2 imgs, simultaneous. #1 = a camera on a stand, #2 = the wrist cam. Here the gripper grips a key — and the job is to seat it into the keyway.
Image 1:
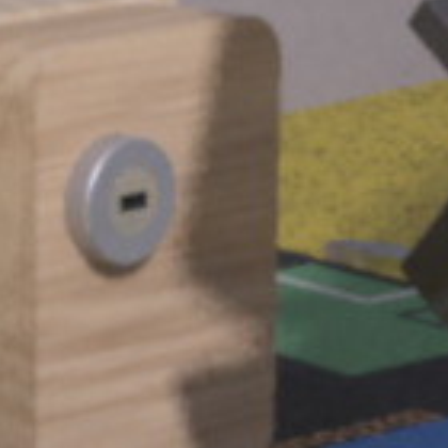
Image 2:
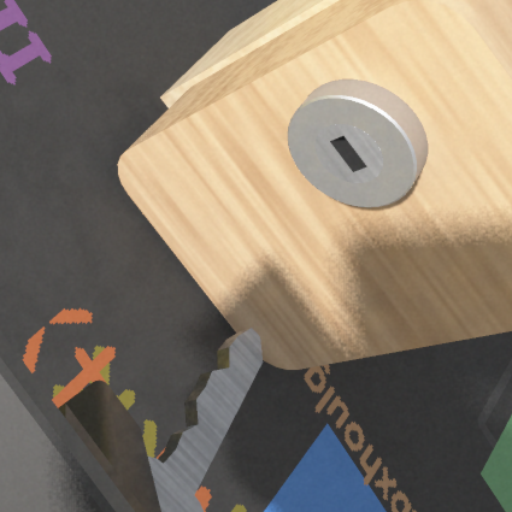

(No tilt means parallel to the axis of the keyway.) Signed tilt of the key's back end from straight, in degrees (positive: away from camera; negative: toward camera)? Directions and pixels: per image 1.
+4.1°

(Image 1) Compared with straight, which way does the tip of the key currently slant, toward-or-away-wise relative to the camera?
Toward the camera

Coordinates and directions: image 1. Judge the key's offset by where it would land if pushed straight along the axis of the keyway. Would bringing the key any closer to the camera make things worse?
No

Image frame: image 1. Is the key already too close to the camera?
No

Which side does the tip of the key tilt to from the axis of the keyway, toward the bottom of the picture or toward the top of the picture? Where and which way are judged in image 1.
Down

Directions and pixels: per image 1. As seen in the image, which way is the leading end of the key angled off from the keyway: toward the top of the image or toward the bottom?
bottom

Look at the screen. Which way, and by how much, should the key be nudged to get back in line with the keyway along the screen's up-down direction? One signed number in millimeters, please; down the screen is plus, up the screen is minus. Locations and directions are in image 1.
-1.3 mm

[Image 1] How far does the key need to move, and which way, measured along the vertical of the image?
1.3 mm toward the top
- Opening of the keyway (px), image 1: (133, 201)
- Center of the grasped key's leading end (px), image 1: (327, 249)
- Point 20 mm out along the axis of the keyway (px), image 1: (213, 218)
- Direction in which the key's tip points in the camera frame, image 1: [-0.66, -0.14, 0.74]
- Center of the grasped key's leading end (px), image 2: (249, 334)
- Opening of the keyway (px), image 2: (348, 153)
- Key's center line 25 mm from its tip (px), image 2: (179, 464)
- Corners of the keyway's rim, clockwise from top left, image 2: (329, 141), (343, 135), (367, 166), (353, 172)
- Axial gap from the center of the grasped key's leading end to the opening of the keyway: 41.5 mm
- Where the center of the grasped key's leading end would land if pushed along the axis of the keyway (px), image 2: (354, 184)
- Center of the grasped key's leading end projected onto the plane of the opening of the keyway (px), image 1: (155, 213)
